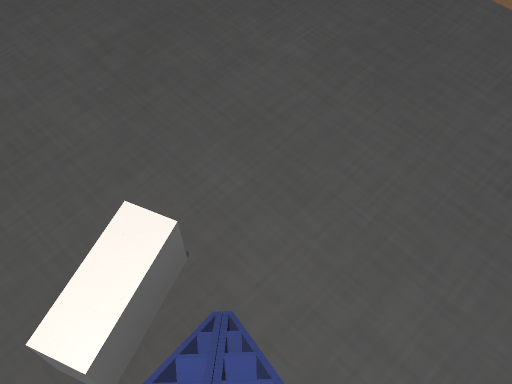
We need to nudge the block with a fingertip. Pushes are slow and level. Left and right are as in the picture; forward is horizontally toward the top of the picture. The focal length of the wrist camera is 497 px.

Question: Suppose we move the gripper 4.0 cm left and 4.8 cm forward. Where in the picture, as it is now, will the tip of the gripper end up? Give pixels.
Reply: [128, 213]

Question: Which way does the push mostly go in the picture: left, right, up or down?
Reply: up

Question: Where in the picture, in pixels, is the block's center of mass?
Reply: [117, 295]

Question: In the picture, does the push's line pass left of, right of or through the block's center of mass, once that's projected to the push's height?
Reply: Right of it

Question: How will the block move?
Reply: It slides, and turns counterclockwise by about 30° (seen from above).

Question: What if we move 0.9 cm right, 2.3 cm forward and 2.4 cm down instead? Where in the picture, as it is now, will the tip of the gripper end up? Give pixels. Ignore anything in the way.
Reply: [250, 294]

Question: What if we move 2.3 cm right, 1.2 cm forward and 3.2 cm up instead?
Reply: [293, 256]
